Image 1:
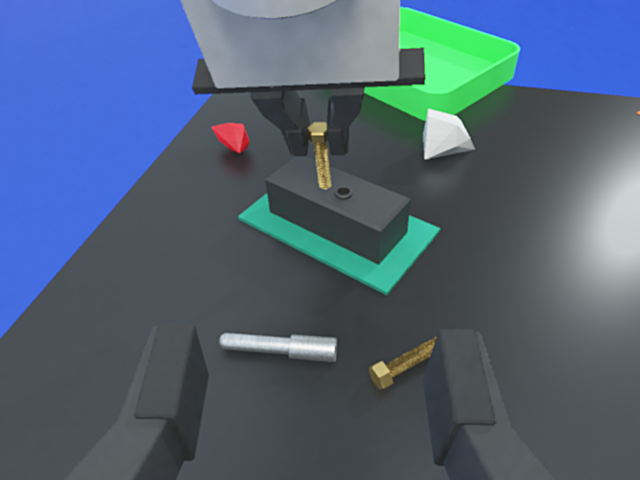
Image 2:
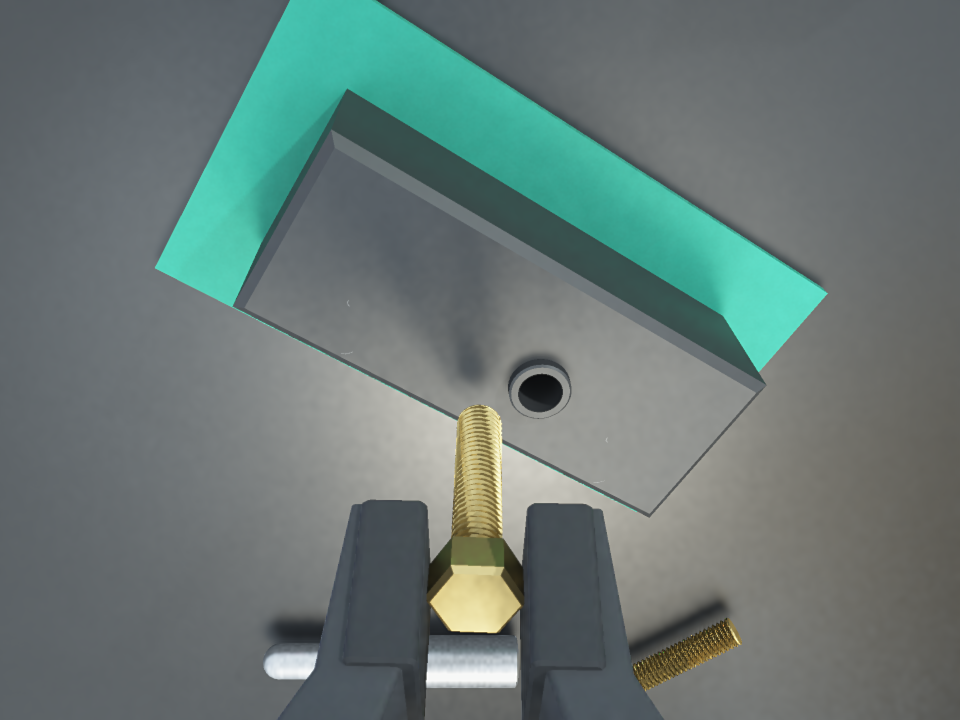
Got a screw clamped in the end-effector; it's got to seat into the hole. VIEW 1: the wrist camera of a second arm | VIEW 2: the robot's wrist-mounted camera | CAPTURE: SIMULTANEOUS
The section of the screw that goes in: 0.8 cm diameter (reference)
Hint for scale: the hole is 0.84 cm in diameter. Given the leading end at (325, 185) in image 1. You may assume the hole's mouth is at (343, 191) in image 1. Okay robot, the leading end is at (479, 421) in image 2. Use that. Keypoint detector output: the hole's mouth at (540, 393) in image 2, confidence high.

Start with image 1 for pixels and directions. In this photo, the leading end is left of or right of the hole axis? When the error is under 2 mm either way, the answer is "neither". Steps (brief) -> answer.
Leading end at (325, 185), hole at (343, 191)
Gap along the axis ≈ 6.3 mm
Pushed straight in, it lands at (325, 192)
Its miss has a component of 17.9 px left
Scale that way ≈ 1.53 px/mm
Offset = 17.9 / 1.53 = 11.7 mm
Answer: left
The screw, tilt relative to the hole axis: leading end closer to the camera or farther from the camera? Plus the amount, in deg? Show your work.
If it were straight, the screw would be seen about 52° from end-on
It's seen about 50° from end-on
Its tail end leans 52 - 50 = 2° closer to the camera, so its leading end points farther from the camera
Answer: 2° farther
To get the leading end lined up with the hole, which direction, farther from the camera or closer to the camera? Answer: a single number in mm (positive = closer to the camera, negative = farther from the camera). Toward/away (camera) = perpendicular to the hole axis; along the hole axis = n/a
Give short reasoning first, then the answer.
Image 1: leading end at (325, 185), hole at (343, 191)
Image 2: leading end at (479, 421), hole at (540, 393)
Let g be the gap along the axis, d the offset away from image 1's camera, and s the offset to the right in image 1
s ≈ -11.8 mm
In image 1 it looks 4.1 mm out along the axis: 0.78 g + 0.63 d + 0.01 s = 4.1
In image 2 it looks 2.9 mm out along the axis: 0.53 g - 0.84 d + 0.1 s = 2.9
Solving: g = 6.2 mm, d = -1.0 mm
Answer: -1.0
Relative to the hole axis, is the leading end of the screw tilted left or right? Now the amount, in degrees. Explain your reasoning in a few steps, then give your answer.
Leading end at (325, 185)
30 mm back along its center line: (320, 147)
If it were straight, that would be at (323, 146)
The difference has a component of 2.7 px left
At about 1.65 px/mm, that's 2.7 / 1.65 = 1.6 mm
Its tail end leans asin(1.6 / 30) = 3° that way, so its leading end points right
Answer: 3° right
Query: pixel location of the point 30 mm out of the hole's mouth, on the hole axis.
(342, 153)
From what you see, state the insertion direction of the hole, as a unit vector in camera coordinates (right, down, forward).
[0.04, 0.72, 0.70]
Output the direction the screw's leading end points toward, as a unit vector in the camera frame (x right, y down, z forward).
[0.10, 0.69, 0.71]
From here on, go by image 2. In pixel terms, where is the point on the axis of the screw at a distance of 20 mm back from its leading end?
(477, 492)
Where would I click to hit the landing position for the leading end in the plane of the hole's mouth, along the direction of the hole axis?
(477, 403)
